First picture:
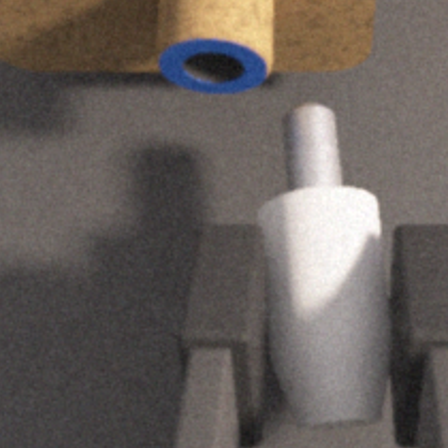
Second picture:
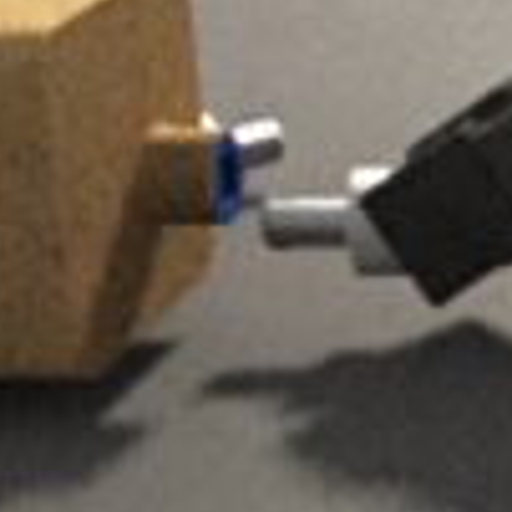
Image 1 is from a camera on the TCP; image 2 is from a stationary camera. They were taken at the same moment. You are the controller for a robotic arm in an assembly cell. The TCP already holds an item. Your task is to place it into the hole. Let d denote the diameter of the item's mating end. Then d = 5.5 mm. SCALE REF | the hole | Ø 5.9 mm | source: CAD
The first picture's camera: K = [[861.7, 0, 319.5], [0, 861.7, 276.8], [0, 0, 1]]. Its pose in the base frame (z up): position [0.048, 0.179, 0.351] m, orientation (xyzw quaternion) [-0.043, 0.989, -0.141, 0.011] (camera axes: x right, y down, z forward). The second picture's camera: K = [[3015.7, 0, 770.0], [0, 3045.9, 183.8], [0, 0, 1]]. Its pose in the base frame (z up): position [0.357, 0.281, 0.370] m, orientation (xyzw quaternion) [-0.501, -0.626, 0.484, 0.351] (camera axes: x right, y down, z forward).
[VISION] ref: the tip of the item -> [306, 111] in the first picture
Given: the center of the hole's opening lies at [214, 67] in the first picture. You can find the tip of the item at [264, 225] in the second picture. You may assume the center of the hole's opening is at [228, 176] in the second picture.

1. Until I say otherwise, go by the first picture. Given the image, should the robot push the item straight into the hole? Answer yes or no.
No. Swing the item's tail end 6° left, pivoting on its tip. Move the item 0.94 cm left and 0.77 cm closer to the camera. Then slide it straight in.

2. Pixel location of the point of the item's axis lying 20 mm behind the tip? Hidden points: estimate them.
[326, 295]

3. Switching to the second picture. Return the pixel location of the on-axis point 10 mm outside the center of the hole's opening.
[314, 177]

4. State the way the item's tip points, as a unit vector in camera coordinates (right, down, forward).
[-1.00, 0.02, 0.08]

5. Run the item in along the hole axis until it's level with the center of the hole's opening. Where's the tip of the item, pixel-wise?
[261, 225]

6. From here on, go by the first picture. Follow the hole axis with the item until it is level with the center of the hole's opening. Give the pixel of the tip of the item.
[307, 108]
